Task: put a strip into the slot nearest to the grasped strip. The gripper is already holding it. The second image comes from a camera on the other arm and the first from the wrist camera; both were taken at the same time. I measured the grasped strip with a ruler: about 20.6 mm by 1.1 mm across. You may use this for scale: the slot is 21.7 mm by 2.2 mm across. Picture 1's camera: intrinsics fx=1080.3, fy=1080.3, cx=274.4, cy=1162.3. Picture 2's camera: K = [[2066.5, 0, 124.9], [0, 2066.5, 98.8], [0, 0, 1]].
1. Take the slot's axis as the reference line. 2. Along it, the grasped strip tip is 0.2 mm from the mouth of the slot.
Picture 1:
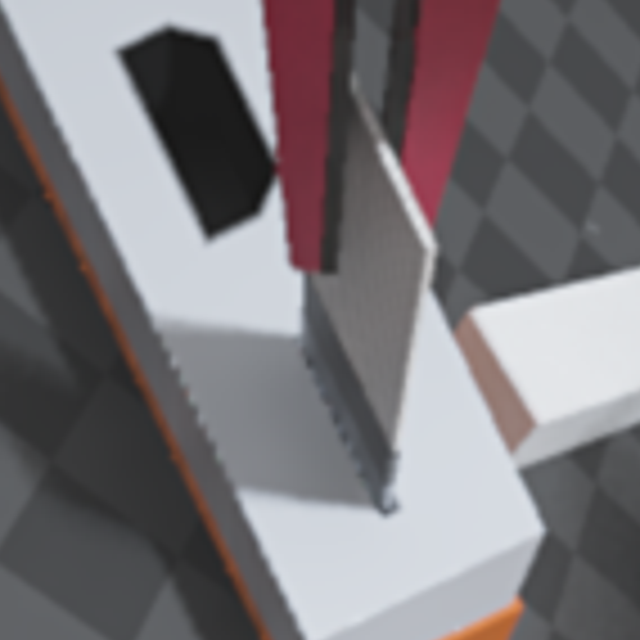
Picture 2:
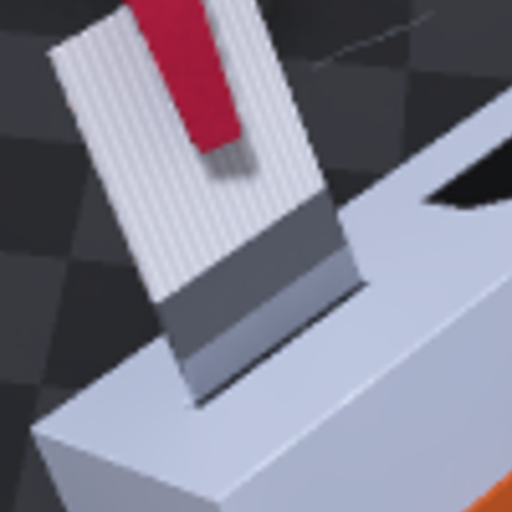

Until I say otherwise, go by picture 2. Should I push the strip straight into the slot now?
Yes. It's lined up and straight, so push it straight in.
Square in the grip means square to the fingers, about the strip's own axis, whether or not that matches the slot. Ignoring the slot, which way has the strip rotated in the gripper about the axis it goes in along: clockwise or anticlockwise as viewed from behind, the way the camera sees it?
anticlockwise
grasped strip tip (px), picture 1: (345, 423)
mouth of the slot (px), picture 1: (347, 423)
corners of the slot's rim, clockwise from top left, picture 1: (295, 337), (313, 328), (399, 508), (382, 517)
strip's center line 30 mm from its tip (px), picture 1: (368, 177)
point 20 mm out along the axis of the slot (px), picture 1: (363, 275)
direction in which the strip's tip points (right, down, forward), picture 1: [0.00, -0.02, 1.00]
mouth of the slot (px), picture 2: (281, 340)
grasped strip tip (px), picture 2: (278, 338)
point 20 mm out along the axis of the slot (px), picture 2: (204, 146)
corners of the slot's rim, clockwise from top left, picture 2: (185, 402), (357, 276), (372, 280), (200, 407)
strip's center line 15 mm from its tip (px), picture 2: (221, 194)
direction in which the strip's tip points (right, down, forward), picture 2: [0.36, 0.88, 0.31]
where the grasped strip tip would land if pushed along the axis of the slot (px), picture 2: (279, 339)
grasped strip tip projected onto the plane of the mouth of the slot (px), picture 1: (345, 424)
